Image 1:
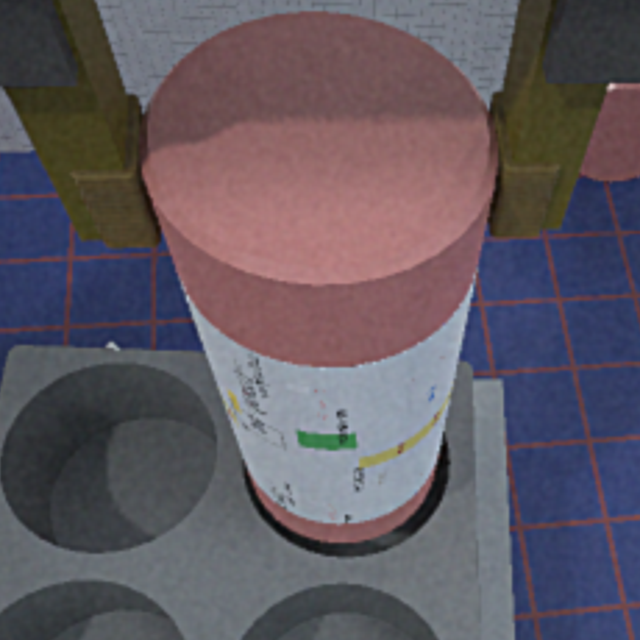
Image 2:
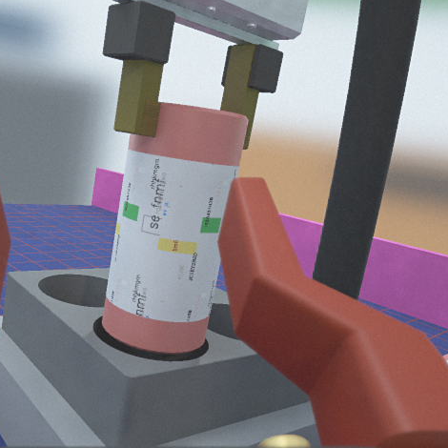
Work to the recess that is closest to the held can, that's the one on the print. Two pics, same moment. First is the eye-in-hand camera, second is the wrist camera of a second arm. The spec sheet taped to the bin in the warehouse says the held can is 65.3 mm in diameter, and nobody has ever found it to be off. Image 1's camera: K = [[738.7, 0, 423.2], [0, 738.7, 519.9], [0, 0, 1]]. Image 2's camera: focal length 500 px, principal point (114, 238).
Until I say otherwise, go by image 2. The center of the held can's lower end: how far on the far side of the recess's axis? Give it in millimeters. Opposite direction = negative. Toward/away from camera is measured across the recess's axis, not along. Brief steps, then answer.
Image 2: leading end at (152, 331), recess at (150, 333)
Image 1: leading end at (343, 457), recess at (347, 459)
Let g be the gap along the axis, d the offset away from image 2's camera, and s the offset to the right in image 2
s ≈ 1.0 mm
In image 2 it looks 1.7 mm out along the axis: 0.93 g + 0.38 d = 1.7
In image 1 it looks 0.6 mm out along the axis: 0.43 g - 0.63 d + 0.65 s = 0.6
Solving: g = 1.4 mm, d = 1.0 mm
=> 1.0

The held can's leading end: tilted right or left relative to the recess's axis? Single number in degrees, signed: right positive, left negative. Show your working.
Leading end at (152, 331)
50 mm back along its center line: (165, 255)
If it were straight, that would be at (165, 255)
The difference has a component of 0.0 px left
At about 1.65 px/mm, that's 0.0 / 1.65 = 0.0 mm
Its upper end leans asin(0.0 / 50) = 0° that way
=> 0
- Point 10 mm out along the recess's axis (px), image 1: (346, 447)
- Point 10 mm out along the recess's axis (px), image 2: (153, 319)
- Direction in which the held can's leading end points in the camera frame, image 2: [-0.14, 0.97, 0.22]
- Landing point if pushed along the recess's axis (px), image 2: (152, 333)
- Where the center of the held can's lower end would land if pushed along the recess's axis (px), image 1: (343, 459)
